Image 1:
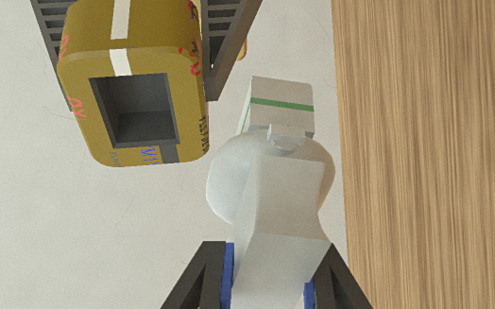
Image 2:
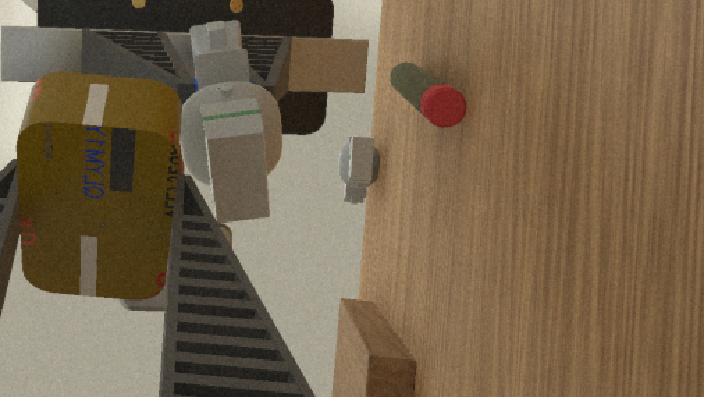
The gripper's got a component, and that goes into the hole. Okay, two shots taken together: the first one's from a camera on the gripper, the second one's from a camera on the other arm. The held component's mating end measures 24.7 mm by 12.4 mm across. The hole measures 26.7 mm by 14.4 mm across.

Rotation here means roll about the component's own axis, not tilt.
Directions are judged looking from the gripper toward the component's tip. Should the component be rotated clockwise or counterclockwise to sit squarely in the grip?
Counterclockwise
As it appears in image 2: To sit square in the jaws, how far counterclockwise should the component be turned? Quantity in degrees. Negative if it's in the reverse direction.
-11
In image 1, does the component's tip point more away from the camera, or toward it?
Away
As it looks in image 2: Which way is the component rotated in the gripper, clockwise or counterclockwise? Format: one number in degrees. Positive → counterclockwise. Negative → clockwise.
+11
